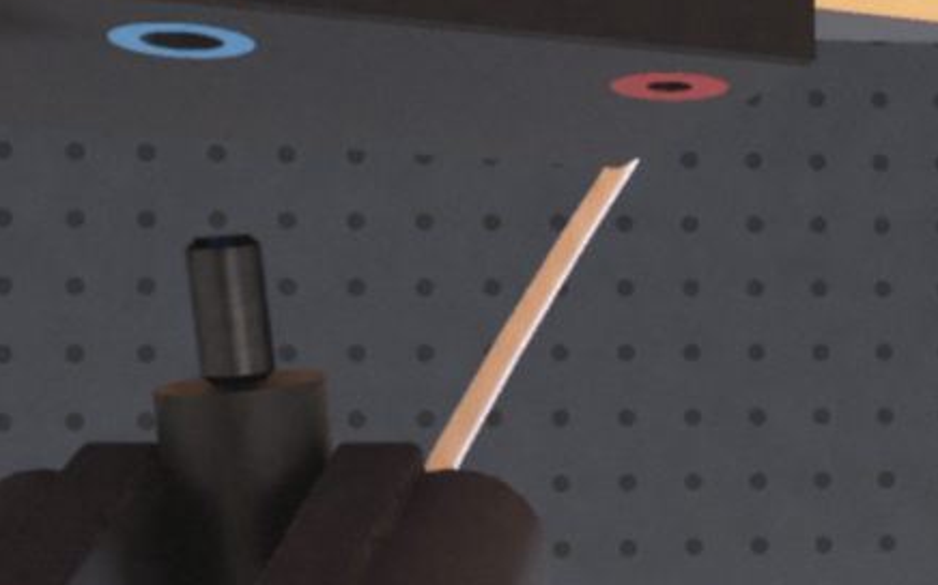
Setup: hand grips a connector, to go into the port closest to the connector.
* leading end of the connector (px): x=221, y=235
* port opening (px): x=182, y=40
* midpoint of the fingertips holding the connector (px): x=271, y=560
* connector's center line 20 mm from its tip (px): x=253, y=499
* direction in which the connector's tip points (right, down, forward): [-0.06, -0.98, -0.18]
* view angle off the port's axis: 76°
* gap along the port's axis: 12.7 mm
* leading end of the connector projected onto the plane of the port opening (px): x=221, y=65
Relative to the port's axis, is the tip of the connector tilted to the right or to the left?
left
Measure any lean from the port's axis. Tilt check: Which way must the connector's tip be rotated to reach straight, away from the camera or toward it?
The tip must be rotated 12° away from the camera.
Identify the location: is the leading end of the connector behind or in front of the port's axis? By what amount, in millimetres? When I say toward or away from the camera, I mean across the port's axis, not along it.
behind, 7.1 mm
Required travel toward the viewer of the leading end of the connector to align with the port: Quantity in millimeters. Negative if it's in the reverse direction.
7.1
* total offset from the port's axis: 7.6 mm
